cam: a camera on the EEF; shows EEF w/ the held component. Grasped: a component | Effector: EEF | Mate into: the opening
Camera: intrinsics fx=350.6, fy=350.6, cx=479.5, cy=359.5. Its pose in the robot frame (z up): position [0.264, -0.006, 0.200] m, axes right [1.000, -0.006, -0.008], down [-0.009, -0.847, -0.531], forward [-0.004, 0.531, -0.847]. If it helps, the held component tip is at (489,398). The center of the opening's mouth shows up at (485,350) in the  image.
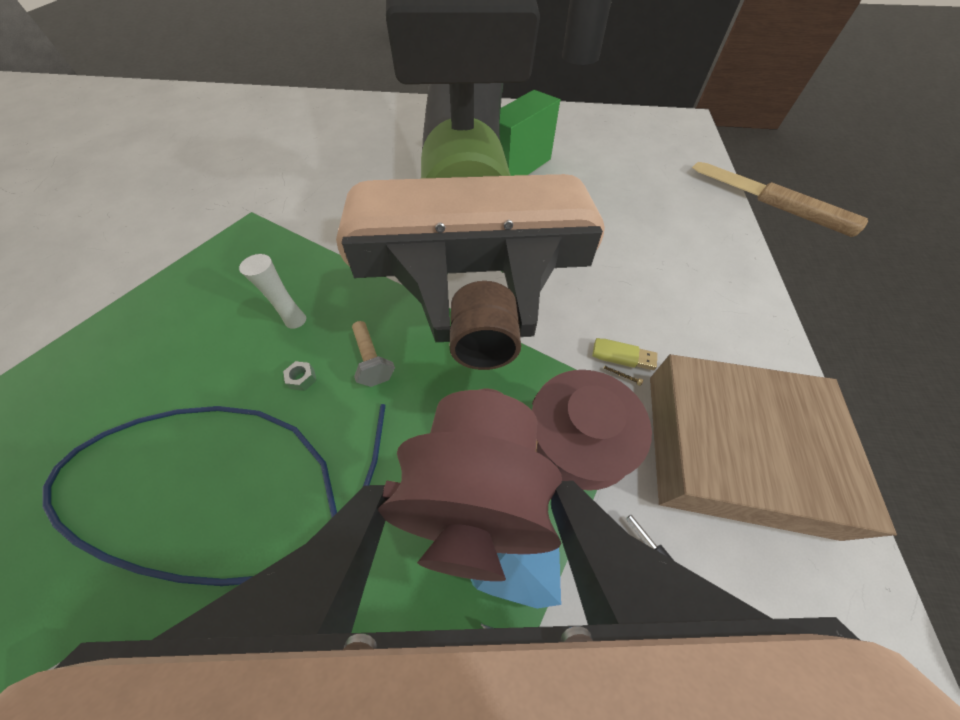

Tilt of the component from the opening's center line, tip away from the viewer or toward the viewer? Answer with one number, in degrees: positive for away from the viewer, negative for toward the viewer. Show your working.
If it were straight, the component would be seen about 60° from end-on
It's seen about 58° from end-on
Its back end leans 60 - 58 = 2° toward the viewer, so its tip points away from the viewer
Answer: 2

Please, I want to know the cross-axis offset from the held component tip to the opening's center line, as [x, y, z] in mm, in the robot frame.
[-0.8, 0.1, 1.8]

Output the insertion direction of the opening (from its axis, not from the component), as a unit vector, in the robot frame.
[-0.02, 1.00, -0.08]

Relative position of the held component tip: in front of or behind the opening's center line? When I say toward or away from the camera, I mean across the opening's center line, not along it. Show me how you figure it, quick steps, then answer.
Tip at (489,398), opening at (485,350)
Gap along the axis ≈ 22.0 mm
Pushed straight in, it lands at (487,352)
Its miss has a component of 2.7 px away from the viewer
Scale that way ≈ 1.47 px/mm
Offset = 2.7 / 1.47 = 1.8 mm
Answer: behind

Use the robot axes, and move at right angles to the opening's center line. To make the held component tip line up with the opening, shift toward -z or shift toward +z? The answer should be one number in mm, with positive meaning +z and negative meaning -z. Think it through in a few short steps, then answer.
Move to the right ≈ -0.8 mm, along [1.00, 0.02, 0.03]
Move away from the viewer ≈ -1.8 mm, along [0.04, -0.08, -1.00]
z: -0.8 × 0.03 + -1.8 × -1.0 = 1.8 mm
Answer: 1.8

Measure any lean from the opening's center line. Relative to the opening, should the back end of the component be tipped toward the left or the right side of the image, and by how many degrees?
Toward the right side, 10 degrees

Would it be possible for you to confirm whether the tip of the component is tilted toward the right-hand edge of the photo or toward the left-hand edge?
It is tilted toward the right-hand edge.

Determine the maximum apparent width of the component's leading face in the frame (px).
34 px

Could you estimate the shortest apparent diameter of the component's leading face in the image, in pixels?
18 px

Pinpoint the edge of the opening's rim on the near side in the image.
(484,329)

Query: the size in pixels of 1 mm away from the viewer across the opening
1.5

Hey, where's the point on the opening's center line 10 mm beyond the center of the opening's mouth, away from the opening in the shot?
(486,369)

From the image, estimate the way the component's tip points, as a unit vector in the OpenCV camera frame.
[0.16, -0.77, 0.61]
